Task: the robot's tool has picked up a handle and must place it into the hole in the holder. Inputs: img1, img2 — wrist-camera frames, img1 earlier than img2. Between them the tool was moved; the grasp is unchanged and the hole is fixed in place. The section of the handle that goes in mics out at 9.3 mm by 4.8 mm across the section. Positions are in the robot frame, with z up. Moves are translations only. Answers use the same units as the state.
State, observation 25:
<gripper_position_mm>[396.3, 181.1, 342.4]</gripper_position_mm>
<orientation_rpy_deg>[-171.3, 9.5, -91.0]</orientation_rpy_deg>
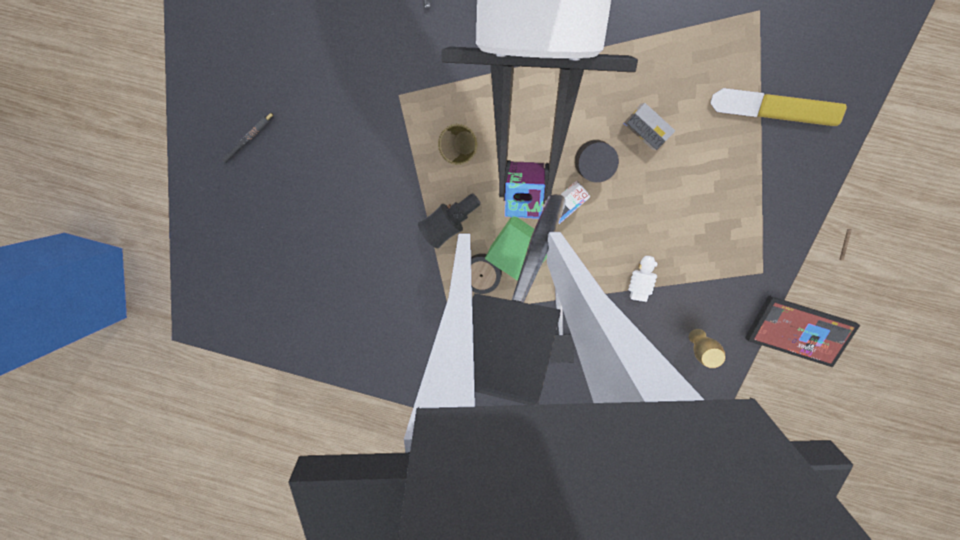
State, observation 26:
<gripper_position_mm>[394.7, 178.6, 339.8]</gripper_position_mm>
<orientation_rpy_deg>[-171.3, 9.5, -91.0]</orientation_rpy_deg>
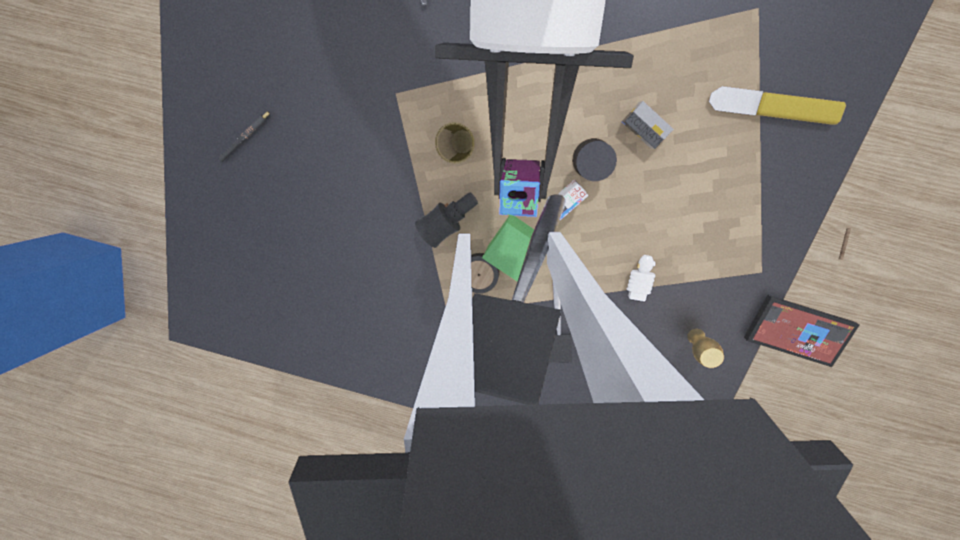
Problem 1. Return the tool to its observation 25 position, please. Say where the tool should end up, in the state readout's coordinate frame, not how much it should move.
[396.3, 181.1, 342.4]
